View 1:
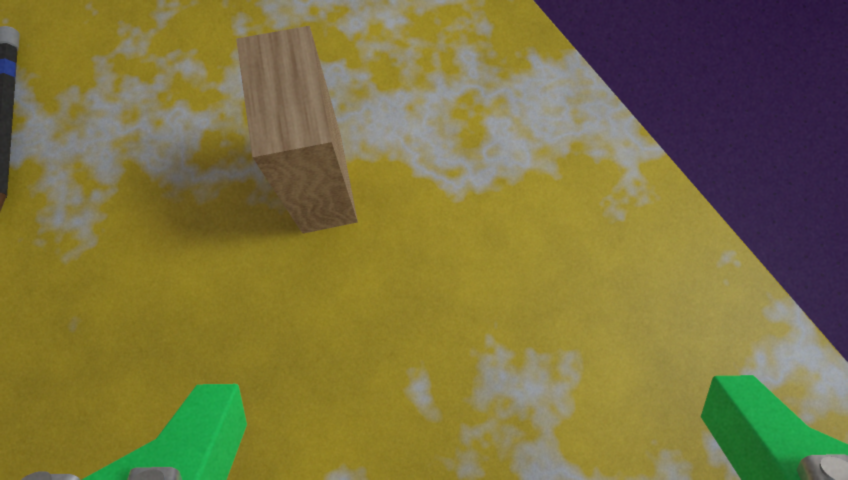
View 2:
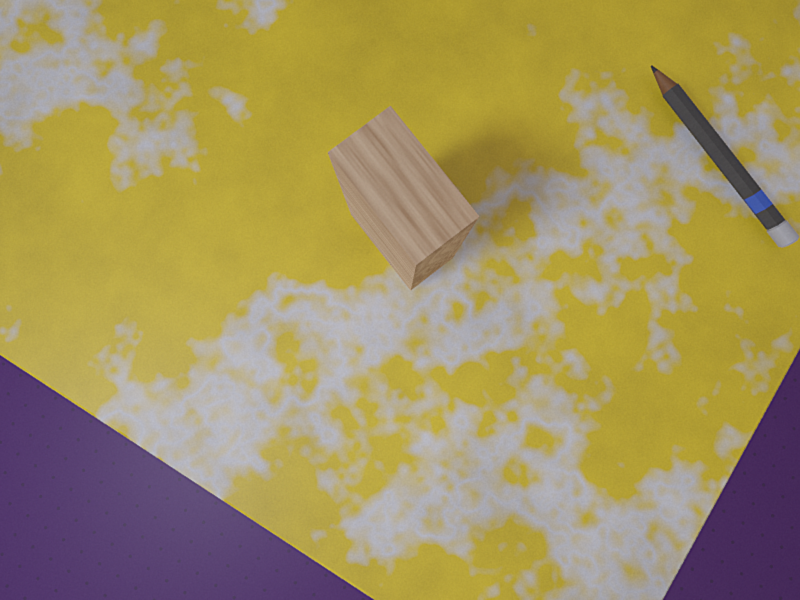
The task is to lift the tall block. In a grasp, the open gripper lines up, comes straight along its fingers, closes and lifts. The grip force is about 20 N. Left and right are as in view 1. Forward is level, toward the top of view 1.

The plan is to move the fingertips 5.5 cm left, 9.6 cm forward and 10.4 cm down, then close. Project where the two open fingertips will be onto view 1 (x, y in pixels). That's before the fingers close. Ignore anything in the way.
(213, 167) and (412, 164)

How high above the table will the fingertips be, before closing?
7.1 cm

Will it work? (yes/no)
yes
